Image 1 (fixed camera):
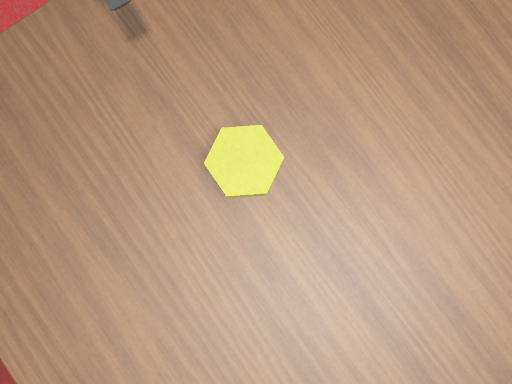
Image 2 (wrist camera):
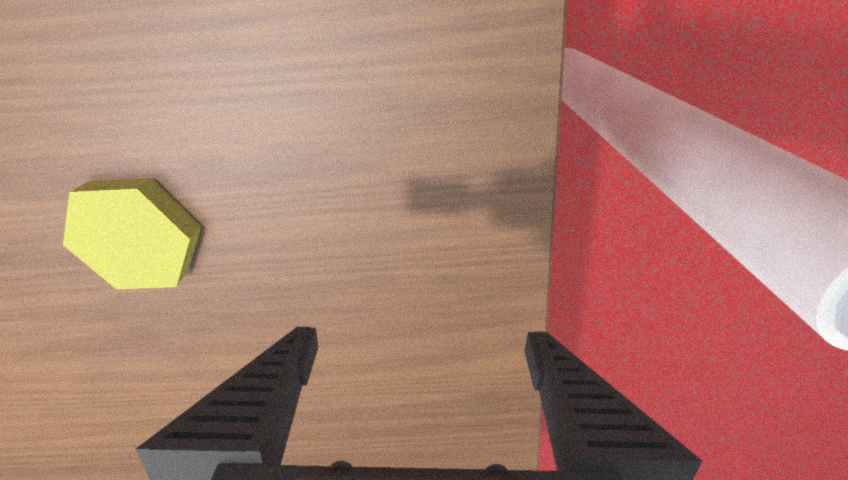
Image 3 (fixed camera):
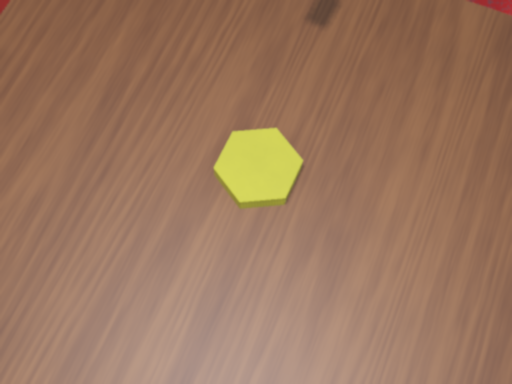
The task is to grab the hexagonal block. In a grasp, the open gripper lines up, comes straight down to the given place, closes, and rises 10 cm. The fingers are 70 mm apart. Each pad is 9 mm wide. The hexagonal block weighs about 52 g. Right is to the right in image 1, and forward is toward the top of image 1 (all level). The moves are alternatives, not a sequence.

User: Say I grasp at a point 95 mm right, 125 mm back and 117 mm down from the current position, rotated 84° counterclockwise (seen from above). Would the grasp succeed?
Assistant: No

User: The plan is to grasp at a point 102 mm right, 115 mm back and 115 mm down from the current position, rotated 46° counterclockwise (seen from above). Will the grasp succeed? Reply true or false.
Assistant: false

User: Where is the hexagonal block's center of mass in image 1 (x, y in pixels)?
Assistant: [244, 161]

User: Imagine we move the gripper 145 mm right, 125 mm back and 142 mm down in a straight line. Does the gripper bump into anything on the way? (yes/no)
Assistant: yes
